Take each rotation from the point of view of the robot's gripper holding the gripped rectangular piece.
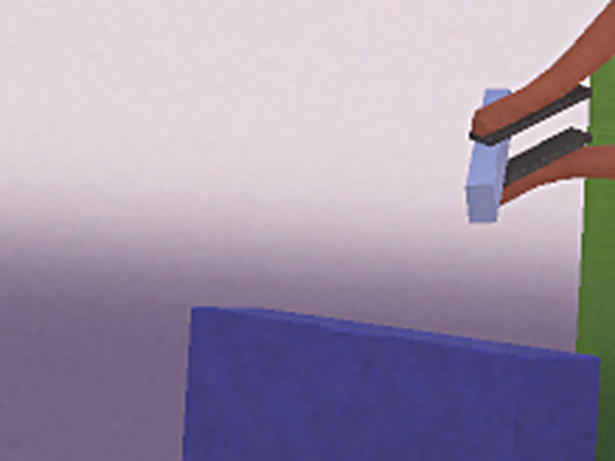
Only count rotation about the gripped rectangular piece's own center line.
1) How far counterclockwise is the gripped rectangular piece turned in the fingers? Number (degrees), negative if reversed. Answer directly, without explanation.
-5
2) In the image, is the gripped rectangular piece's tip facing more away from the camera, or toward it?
Toward
